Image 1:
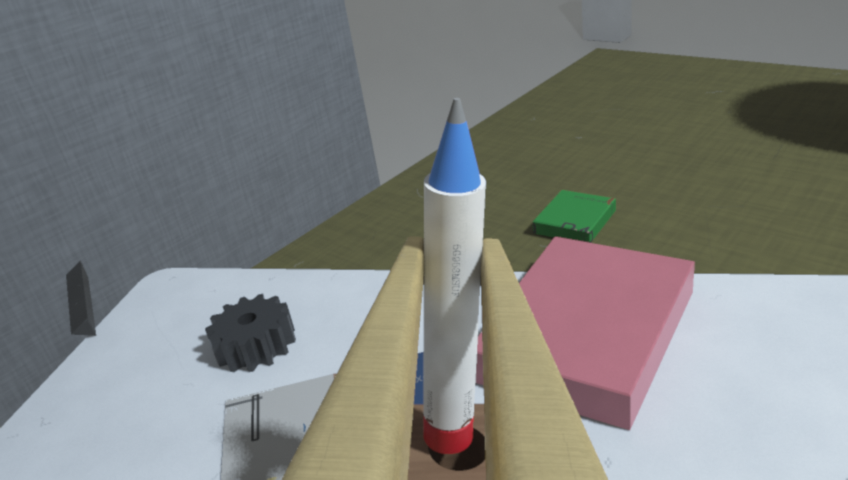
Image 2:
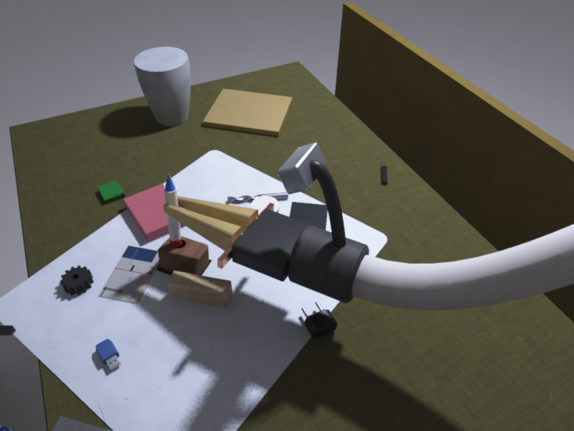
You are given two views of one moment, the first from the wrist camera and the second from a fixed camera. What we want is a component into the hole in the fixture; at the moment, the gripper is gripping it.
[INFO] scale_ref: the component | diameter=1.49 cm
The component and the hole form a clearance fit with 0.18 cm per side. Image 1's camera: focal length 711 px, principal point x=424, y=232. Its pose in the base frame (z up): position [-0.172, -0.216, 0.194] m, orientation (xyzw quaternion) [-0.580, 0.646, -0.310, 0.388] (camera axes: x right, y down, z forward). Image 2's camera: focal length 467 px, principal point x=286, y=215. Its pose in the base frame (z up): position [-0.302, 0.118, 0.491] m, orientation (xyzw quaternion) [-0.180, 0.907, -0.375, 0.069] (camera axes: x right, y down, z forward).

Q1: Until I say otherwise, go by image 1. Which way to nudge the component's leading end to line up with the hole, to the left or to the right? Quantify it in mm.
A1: right, 3 mm
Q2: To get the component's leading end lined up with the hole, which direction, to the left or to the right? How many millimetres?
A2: right, 3 mm
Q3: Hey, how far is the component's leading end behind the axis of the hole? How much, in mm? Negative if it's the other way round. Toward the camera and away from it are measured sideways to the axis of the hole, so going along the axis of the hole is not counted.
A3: 2
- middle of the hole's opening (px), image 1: x=458, y=446
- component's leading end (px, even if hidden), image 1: x=447, y=437
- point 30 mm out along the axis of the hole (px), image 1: x=461, y=371
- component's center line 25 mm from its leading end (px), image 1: x=449, y=374
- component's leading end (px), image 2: x=176, y=243
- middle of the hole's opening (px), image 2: x=178, y=243
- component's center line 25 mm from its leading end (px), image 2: x=174, y=228
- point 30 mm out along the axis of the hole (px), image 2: x=177, y=225
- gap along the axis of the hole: 2 mm
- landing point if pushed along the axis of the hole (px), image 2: x=176, y=244
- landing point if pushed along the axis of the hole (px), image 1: x=447, y=441
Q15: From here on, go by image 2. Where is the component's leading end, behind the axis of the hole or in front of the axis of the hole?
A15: in front
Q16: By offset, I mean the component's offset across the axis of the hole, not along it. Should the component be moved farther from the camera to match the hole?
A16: Yes
